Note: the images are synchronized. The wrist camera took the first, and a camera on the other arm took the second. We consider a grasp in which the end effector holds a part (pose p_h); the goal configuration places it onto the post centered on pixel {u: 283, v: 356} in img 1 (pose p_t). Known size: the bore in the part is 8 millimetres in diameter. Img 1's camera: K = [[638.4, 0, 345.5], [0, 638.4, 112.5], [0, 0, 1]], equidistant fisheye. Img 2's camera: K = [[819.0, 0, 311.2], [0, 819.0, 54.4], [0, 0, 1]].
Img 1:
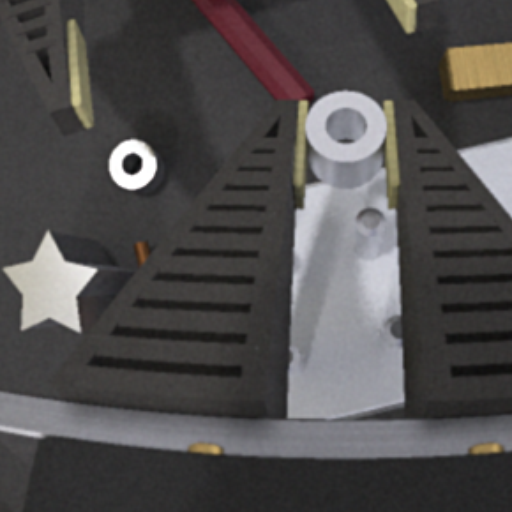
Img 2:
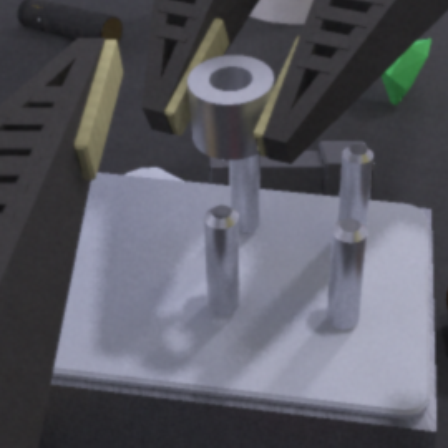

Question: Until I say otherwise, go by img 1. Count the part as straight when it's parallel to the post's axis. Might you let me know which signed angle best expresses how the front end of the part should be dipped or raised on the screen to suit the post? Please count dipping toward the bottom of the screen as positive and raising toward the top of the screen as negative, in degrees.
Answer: -4°
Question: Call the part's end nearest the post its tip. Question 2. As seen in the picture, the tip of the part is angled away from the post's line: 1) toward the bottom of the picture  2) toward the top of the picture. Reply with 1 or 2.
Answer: 1
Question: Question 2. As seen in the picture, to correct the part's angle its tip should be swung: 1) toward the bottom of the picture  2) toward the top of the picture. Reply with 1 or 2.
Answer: 2
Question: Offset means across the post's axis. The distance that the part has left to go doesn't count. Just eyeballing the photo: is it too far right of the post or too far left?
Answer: It's too far right.
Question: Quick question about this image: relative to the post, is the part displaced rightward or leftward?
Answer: It's displaced rightward.
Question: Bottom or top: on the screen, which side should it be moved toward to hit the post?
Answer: bottom
